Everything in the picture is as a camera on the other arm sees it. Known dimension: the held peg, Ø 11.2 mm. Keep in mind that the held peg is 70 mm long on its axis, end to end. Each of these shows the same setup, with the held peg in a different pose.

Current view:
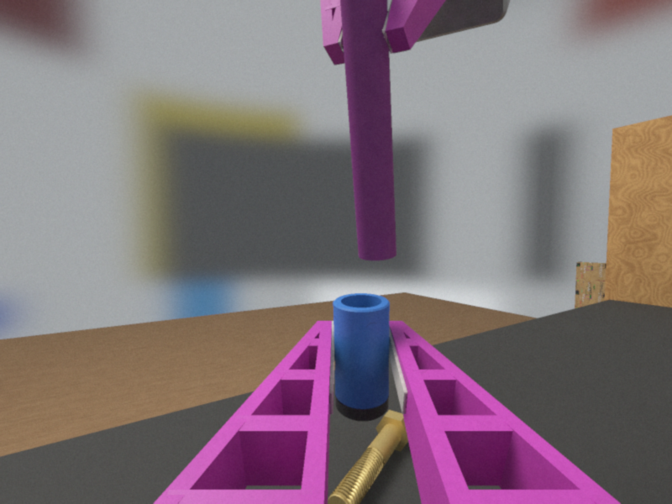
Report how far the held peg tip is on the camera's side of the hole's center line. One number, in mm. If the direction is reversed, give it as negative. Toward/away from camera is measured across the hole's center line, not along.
-8.2
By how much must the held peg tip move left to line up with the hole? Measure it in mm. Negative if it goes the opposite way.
4.7

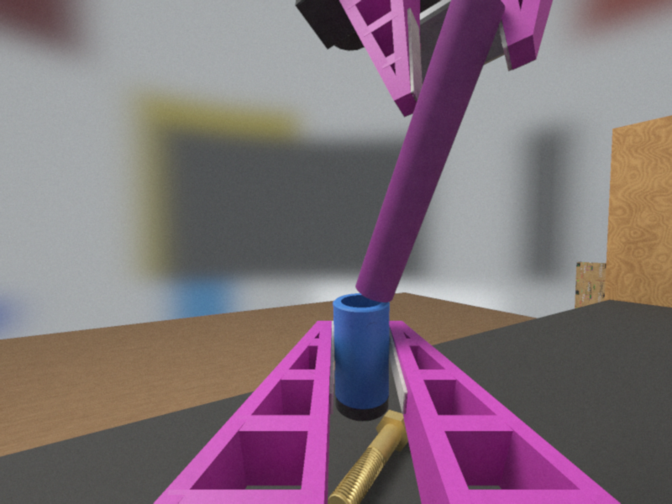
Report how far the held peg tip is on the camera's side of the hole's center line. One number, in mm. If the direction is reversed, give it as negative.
-2.3
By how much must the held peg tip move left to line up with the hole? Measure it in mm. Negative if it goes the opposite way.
3.7

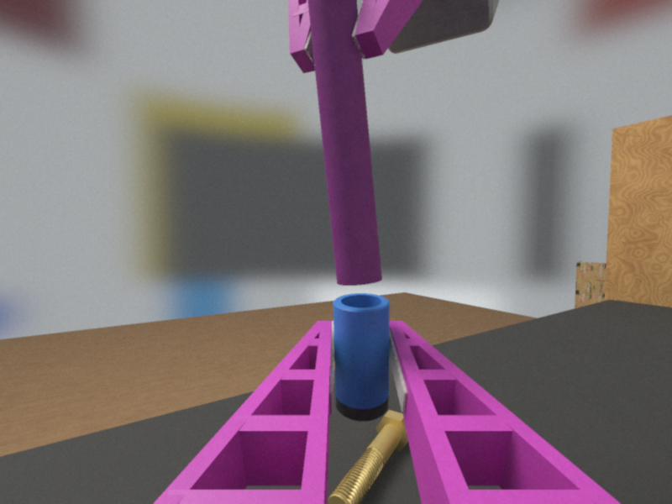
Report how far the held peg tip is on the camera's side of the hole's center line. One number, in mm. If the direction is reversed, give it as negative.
9.0
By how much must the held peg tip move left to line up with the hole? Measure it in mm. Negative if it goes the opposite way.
-0.4

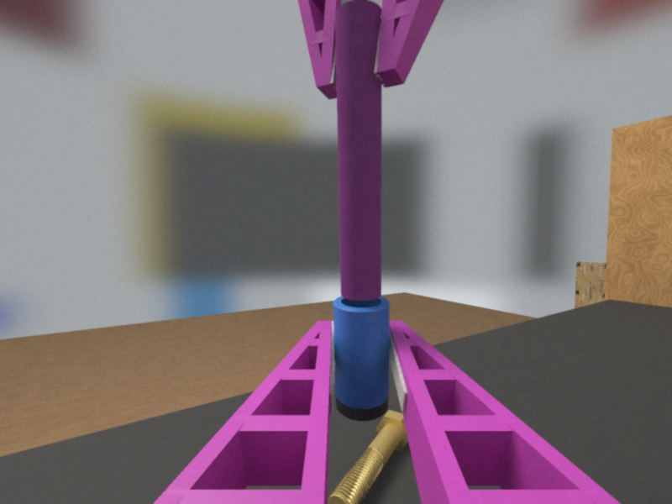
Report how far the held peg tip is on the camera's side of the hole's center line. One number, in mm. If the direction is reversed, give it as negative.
0.0
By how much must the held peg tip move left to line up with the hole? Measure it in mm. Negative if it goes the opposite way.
-0.1

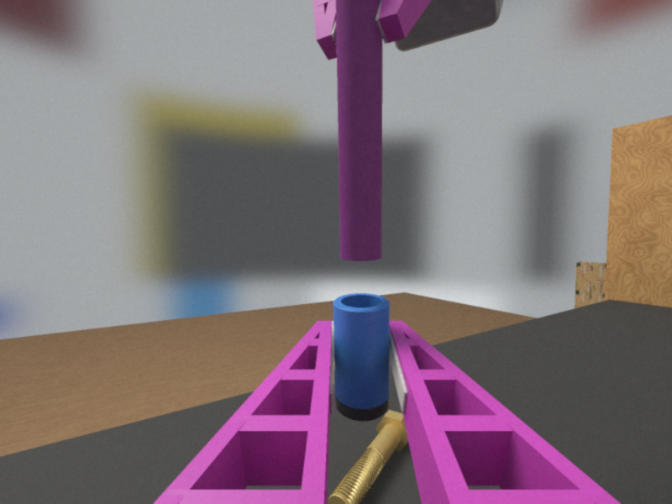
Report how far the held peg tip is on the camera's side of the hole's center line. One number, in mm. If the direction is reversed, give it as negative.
0.0
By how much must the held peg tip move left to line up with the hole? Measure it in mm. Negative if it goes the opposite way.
0.0

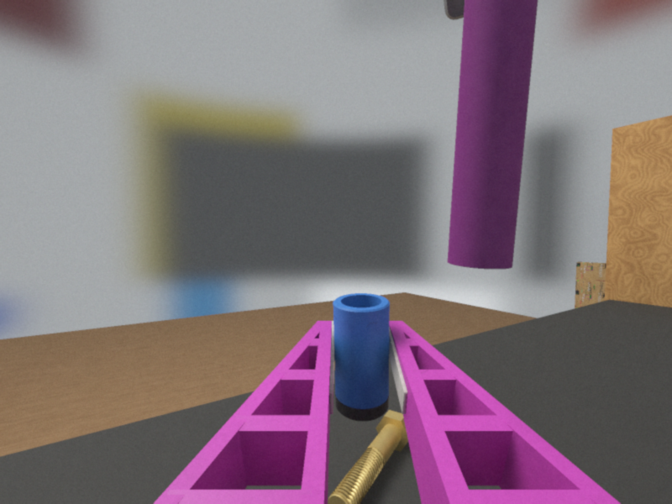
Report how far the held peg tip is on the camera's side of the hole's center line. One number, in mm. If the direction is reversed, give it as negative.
21.9
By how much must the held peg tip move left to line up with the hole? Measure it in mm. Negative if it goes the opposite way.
25.6

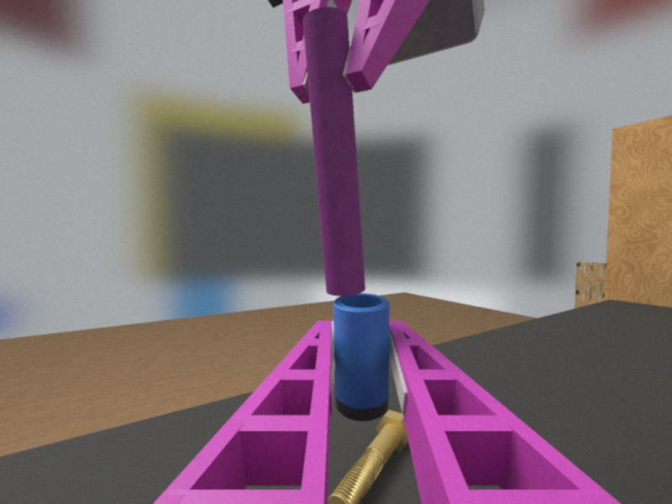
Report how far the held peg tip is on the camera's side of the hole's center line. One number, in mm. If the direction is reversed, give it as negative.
-2.3
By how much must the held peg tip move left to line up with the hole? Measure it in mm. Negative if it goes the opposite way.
-4.3

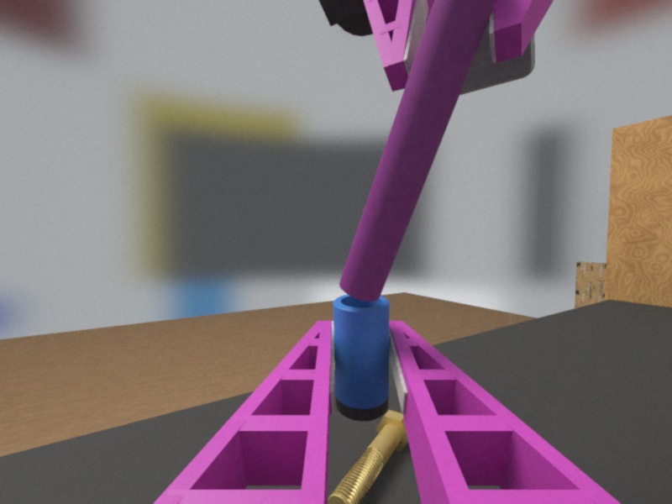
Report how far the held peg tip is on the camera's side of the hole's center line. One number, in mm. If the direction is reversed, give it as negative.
4.7
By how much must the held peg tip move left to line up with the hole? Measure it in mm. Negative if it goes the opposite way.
-0.4
